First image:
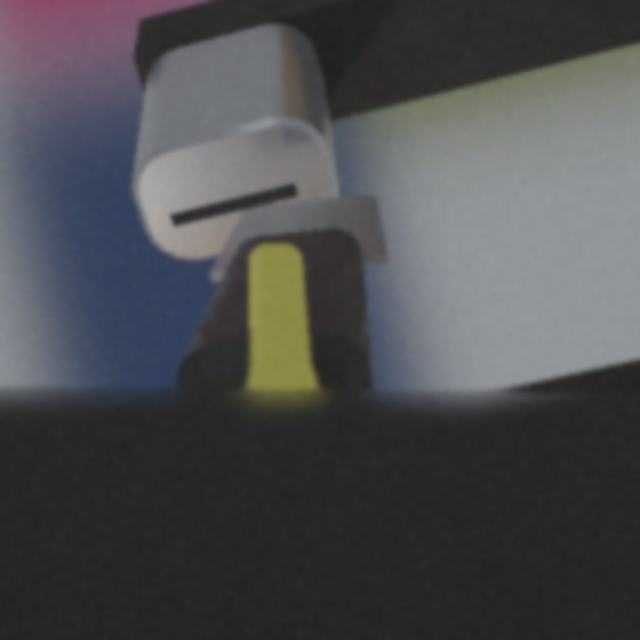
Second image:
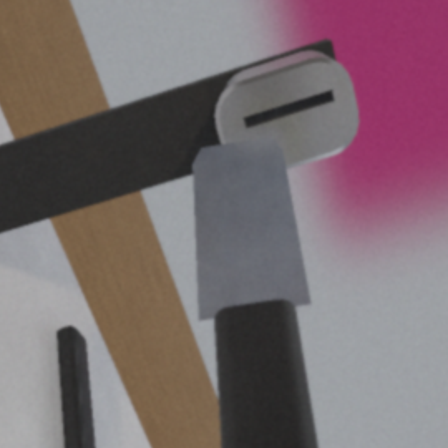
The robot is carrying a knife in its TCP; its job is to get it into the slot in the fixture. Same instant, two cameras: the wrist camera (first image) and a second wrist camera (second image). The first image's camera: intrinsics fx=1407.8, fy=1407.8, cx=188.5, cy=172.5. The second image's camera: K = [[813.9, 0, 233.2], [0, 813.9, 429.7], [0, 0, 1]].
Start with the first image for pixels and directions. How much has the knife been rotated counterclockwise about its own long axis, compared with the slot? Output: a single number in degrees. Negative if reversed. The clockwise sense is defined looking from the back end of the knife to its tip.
-8.1

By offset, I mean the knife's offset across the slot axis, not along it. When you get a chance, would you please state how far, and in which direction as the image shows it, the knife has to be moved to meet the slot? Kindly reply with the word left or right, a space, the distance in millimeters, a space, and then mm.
left 14.0 mm

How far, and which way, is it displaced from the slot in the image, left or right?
14.0 mm right

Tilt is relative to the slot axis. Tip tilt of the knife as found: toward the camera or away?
As found, the tip is tilted 21.1° away from the camera.

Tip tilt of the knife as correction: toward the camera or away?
As correction, the tip should be tilted 21.1° toward the camera.

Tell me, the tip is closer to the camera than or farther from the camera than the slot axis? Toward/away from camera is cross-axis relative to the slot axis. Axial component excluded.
Closer

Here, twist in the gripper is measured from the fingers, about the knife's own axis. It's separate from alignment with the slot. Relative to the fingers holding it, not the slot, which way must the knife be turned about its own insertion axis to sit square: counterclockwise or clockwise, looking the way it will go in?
Clockwise
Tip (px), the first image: [311, 201]
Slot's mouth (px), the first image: [233, 205]
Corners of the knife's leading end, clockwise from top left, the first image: [260, 205], [361, 194], [362, 198], [261, 209]
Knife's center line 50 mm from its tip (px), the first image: [303, 245]
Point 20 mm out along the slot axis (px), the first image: [233, 260]
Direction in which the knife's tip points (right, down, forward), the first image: [0.11, -0.10, 0.99]
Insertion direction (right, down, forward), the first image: [0.03, -0.45, 0.89]
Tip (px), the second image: [236, 143]
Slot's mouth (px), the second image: [288, 109]
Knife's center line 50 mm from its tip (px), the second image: [249, 260]
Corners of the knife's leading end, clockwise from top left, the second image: [201, 147], [270, 136], [270, 139], [202, 150]
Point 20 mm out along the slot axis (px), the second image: [291, 117]
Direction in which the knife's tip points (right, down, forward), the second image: [-0.05, -0.74, 0.67]
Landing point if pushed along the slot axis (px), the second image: [237, 137]
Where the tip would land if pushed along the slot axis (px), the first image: [308, 172]
